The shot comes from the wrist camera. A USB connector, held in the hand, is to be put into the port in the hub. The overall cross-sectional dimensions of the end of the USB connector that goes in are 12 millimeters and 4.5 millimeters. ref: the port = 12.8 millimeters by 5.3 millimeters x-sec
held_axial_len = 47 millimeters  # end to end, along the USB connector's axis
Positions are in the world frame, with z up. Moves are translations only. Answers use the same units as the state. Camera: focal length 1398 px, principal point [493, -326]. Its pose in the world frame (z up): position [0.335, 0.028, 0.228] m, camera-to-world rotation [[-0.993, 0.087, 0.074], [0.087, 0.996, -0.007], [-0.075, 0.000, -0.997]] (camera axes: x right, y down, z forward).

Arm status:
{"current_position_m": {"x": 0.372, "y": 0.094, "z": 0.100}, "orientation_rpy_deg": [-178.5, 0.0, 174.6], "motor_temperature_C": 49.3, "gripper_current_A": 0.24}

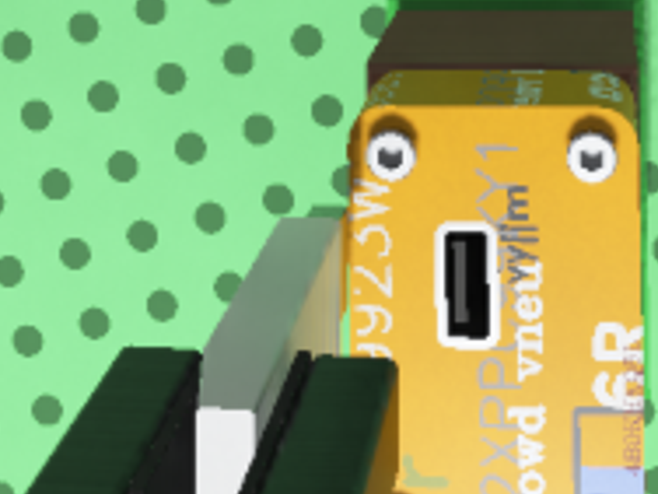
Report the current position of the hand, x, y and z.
{"x": 0.372, "y": 0.094, "z": 0.100}

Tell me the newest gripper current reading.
0.24 A
